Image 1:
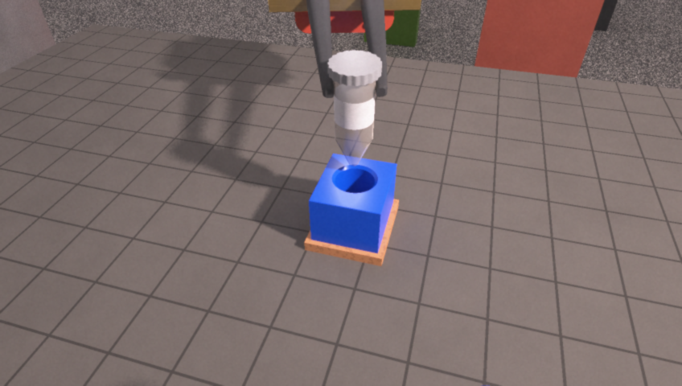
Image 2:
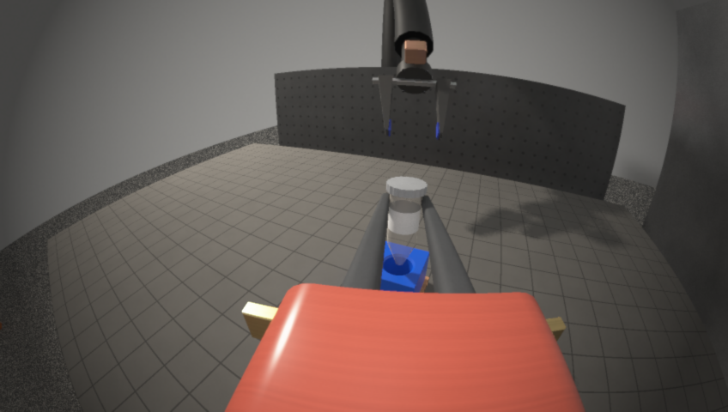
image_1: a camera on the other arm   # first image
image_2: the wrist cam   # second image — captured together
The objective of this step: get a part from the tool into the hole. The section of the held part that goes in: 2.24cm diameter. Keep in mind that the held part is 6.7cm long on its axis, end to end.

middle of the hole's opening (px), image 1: (354, 178)
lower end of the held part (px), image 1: (353, 163)
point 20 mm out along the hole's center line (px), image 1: (355, 151)
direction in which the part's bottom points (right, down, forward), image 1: [0.02, 0.72, 0.69]
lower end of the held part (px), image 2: (399, 263)
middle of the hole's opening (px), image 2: (398, 264)
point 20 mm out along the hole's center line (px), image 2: (400, 244)
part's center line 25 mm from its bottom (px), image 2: (402, 236)
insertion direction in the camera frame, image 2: [0.00, 0.90, 0.43]
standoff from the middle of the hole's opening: 7 mm
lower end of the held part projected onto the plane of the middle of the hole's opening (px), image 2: (398, 269)
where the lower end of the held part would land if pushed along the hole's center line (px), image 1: (353, 171)

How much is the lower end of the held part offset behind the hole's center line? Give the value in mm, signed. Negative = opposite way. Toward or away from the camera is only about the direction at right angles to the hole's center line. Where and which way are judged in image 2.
-7

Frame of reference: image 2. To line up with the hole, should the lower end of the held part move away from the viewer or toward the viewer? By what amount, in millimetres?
7 mm away

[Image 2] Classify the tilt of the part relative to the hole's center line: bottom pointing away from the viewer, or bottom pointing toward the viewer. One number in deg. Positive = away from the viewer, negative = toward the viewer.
-3.1

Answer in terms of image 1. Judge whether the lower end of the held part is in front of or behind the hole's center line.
behind

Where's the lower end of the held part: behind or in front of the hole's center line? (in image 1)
behind
